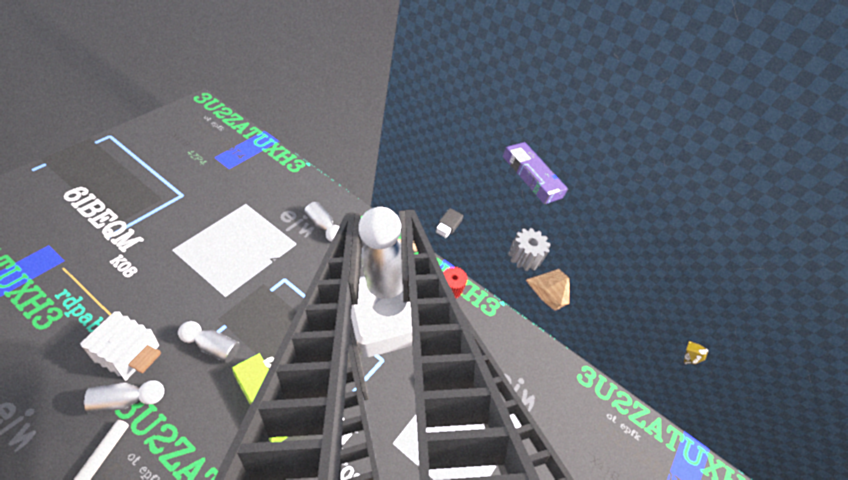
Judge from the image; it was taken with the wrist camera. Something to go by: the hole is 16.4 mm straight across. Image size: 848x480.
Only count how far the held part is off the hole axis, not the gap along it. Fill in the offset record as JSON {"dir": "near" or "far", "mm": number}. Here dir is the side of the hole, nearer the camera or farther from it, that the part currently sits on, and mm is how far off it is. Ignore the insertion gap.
{"dir": "near", "mm": 2.3}

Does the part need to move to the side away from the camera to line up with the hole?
Yes

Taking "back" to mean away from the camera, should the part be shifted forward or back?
back
